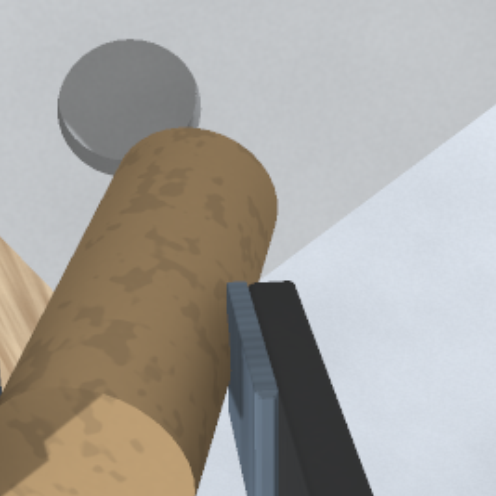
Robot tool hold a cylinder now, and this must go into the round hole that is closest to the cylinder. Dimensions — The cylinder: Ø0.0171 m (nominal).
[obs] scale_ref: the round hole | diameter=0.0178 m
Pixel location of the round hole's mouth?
[129, 110]

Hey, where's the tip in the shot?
[194, 201]

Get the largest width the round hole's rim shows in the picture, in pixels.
144

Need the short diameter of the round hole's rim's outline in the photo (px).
137

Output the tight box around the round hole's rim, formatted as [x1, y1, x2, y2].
[57, 39, 201, 177]

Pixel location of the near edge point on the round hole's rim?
[115, 40]

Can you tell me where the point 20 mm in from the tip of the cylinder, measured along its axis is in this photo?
[147, 318]

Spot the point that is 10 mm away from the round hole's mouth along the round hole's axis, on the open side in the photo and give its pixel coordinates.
[132, 136]

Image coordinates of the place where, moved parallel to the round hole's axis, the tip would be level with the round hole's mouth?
[172, 110]

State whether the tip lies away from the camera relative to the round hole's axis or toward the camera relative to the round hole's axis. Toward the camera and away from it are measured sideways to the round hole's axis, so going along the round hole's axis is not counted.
Away

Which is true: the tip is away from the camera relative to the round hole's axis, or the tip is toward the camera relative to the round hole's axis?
Away

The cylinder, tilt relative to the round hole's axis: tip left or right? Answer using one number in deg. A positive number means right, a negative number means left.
18.4

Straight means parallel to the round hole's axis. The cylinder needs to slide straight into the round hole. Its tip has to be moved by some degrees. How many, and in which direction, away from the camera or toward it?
7.3 degrees, away from the camera.

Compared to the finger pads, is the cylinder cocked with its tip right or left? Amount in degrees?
17.3° right
